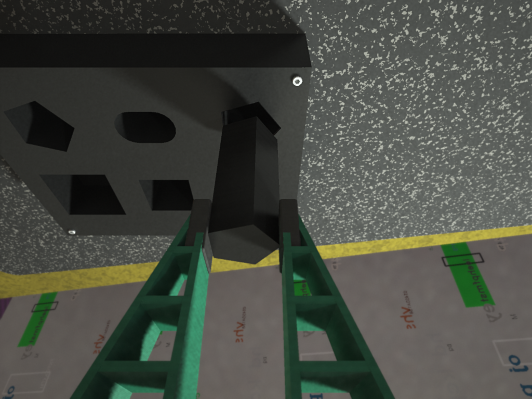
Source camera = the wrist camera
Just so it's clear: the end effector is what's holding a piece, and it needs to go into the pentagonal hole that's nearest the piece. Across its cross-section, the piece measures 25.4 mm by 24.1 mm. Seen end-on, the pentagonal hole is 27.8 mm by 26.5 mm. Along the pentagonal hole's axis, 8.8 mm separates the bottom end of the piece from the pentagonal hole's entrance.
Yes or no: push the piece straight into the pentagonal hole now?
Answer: Yes. It's lined up and straight, so slide it straight in.
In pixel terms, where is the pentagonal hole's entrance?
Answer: (249, 128)
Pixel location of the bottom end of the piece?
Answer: (248, 139)
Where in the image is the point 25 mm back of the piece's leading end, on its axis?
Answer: (246, 179)
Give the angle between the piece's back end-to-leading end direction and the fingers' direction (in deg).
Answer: 0°
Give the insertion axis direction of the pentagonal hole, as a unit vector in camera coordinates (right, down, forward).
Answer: [0.00, -0.76, 0.65]
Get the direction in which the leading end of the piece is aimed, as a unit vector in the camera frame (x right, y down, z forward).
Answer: [0.00, -0.76, 0.65]
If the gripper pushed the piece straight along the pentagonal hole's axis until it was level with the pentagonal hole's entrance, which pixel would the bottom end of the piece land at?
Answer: (248, 127)
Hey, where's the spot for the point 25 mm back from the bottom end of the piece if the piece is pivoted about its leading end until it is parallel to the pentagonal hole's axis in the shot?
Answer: (246, 179)
